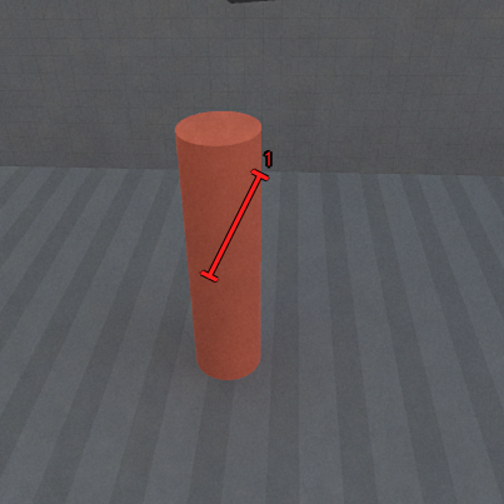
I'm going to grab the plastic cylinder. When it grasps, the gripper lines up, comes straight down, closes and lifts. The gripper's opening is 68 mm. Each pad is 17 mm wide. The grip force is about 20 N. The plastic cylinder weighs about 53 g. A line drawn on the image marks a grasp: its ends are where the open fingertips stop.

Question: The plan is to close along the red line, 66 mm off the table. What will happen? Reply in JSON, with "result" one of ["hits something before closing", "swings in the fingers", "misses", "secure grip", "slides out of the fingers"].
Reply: {"result": "secure grip"}
